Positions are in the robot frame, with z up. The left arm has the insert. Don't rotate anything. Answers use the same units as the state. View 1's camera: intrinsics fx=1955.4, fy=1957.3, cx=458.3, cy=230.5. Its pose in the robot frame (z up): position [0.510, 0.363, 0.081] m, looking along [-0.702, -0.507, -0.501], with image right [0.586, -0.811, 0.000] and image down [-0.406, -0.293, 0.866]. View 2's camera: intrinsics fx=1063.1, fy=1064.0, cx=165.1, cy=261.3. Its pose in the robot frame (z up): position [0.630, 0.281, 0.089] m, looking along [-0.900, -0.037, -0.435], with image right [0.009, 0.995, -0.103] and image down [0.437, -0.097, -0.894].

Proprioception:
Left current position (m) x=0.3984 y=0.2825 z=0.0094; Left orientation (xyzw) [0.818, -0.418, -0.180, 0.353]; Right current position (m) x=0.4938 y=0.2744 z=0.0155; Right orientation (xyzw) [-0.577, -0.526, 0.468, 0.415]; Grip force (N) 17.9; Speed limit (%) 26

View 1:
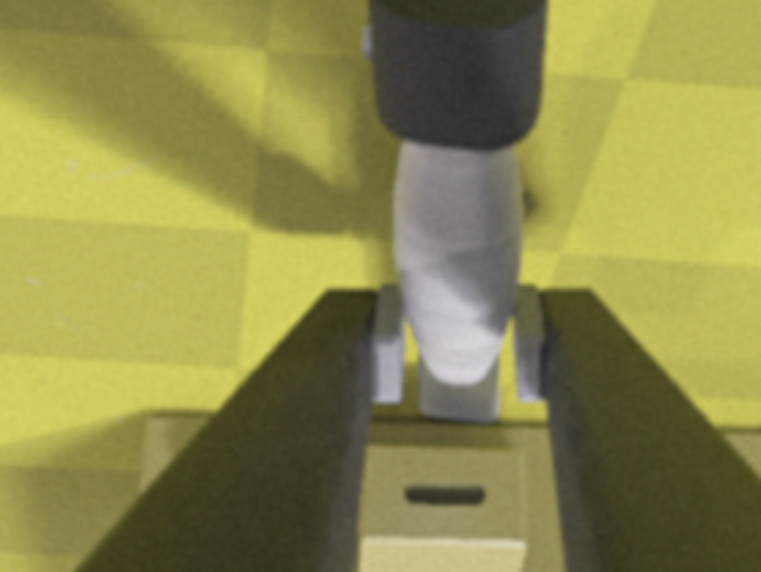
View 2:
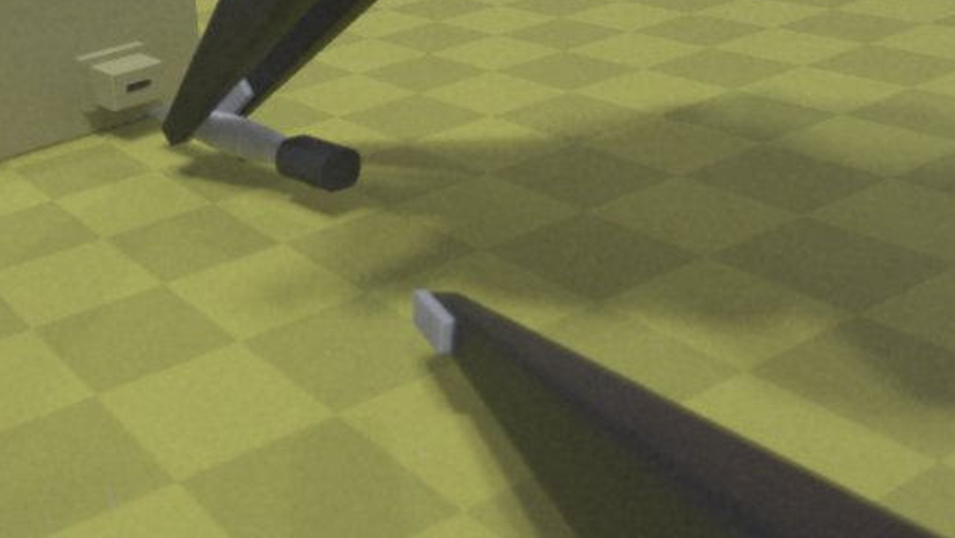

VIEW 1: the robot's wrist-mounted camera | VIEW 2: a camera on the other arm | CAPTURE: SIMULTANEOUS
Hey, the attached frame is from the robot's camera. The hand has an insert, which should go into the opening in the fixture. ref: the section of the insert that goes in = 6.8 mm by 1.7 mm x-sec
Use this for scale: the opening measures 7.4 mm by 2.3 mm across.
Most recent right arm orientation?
[-0.577, -0.526, 0.468, 0.415]
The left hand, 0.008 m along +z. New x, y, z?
x=0.3984 y=0.2825 z=0.0174
